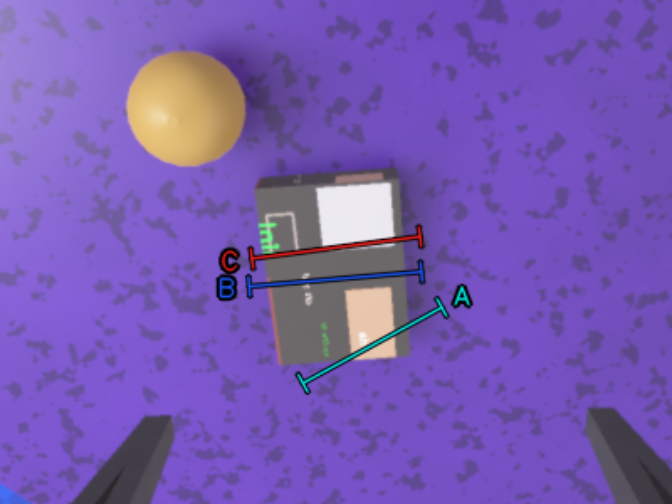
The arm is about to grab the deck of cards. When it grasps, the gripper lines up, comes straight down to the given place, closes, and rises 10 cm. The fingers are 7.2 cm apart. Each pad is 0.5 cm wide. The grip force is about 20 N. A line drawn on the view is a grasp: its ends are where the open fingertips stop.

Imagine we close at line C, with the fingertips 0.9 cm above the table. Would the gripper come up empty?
No.
